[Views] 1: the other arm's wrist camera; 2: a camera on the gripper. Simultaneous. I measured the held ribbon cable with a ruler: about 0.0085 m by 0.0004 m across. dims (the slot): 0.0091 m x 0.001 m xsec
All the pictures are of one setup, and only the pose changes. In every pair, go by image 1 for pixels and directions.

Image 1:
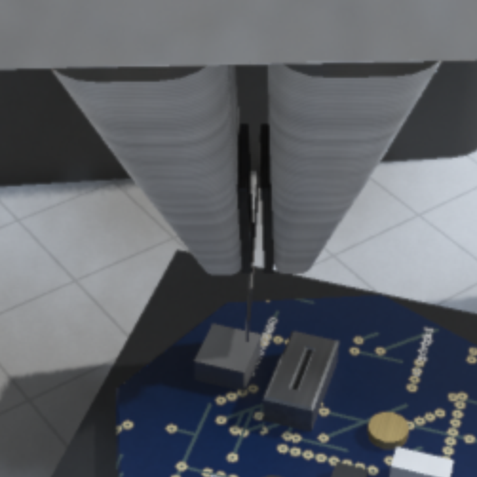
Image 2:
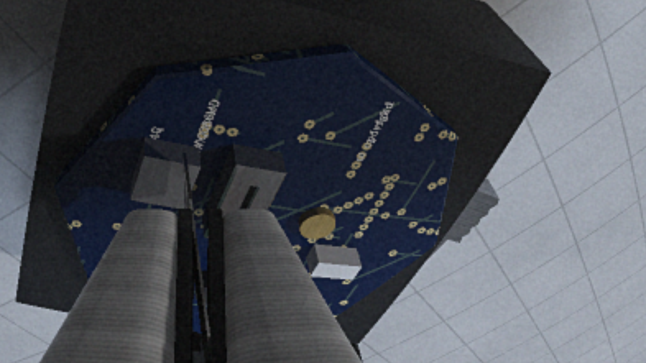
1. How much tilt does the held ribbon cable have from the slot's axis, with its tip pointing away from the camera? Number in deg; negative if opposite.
-7.0
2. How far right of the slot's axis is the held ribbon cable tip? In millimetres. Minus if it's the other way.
-9
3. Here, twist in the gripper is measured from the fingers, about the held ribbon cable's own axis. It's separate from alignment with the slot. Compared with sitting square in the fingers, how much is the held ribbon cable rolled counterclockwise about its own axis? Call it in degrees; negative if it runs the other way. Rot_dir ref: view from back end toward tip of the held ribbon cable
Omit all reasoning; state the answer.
0.7
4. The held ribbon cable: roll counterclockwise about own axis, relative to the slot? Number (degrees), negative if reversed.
16.7
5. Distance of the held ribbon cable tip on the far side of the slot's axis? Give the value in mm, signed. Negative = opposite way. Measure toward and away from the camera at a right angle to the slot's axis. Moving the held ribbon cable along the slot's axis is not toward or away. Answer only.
8
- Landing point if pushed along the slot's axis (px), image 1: (247, 331)

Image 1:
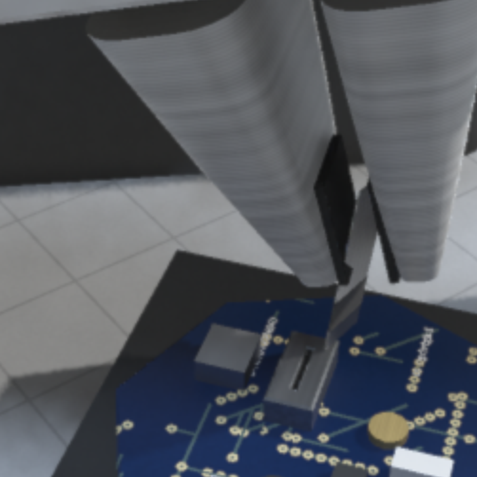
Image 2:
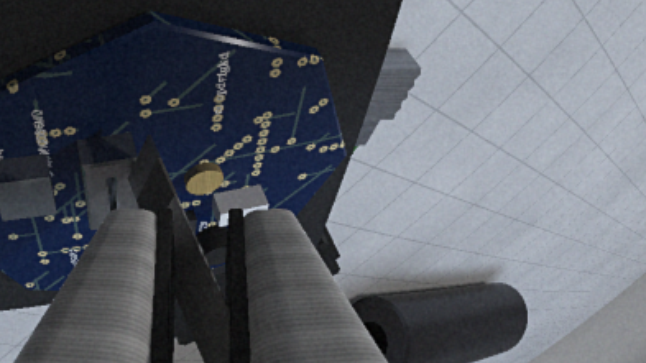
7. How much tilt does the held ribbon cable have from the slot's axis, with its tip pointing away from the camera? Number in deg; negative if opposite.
1.4
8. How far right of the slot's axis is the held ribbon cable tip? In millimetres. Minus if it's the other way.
6
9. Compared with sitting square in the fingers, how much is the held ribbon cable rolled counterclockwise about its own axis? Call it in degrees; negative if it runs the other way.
-24.1
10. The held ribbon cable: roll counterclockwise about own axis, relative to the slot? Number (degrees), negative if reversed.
-20.4
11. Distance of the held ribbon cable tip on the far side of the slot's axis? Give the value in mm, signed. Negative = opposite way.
8
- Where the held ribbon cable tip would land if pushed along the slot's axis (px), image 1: (340, 336)
